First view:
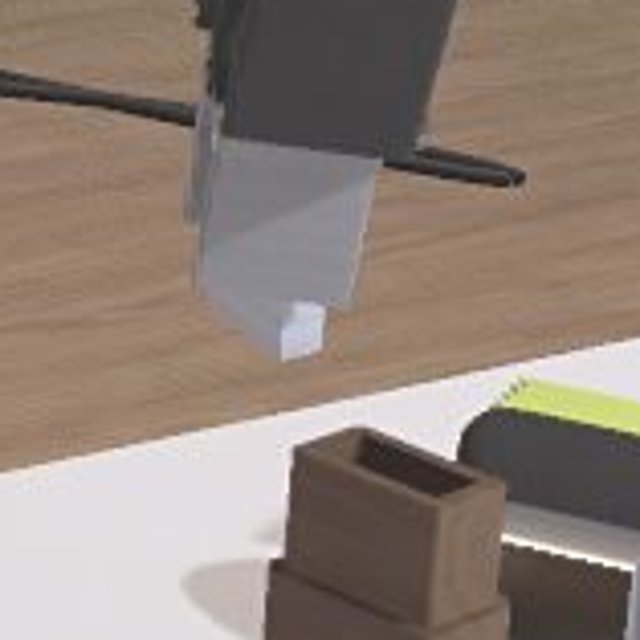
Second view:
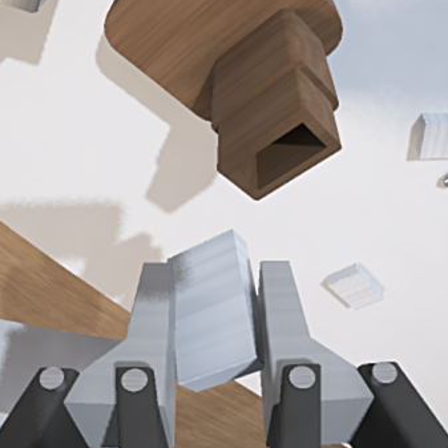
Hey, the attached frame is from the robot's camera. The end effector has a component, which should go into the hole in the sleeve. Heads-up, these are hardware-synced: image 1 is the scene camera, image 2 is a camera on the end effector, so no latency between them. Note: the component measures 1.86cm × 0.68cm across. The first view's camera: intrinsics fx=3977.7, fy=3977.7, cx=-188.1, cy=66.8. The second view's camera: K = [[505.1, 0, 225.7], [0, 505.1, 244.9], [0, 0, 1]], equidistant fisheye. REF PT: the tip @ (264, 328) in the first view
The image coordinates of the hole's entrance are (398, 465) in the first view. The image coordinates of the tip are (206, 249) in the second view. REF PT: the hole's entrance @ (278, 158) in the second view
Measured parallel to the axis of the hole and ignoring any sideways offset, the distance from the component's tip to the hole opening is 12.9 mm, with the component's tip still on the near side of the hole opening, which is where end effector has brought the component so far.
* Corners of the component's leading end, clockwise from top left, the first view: (207, 306), (247, 295), (321, 350), (281, 362)
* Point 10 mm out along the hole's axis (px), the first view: (404, 397)
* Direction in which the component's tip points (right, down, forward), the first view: [0.01, 0.91, 0.42]
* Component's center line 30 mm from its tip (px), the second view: (222, 363)
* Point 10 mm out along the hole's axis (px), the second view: (281, 188)
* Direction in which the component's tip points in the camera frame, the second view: [-0.14, -0.79, 0.59]
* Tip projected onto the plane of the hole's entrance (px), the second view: (208, 211)
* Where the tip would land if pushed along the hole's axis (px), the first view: (257, 413)

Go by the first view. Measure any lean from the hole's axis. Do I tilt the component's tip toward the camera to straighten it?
Yes.

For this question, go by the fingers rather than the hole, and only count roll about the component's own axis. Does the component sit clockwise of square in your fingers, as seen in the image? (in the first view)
No

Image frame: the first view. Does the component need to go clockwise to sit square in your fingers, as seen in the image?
Yes

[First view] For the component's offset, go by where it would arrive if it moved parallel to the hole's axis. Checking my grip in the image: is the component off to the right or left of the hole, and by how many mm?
Left, 20.1 mm

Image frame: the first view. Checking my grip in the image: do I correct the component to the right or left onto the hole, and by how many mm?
Right, 20.1 mm

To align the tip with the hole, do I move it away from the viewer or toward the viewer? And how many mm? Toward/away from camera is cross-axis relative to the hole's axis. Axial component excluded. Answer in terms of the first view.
Toward, 14.7 mm

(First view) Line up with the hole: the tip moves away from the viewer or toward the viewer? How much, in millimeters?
Toward, 14.7 mm

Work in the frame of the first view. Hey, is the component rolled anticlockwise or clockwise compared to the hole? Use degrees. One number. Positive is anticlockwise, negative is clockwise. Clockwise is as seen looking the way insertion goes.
-13.4

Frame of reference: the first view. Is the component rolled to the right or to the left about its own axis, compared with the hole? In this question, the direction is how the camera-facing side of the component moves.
Left

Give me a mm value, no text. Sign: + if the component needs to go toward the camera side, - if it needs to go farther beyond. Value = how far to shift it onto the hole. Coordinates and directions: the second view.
17.7

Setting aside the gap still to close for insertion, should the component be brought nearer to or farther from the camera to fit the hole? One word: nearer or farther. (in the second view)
nearer
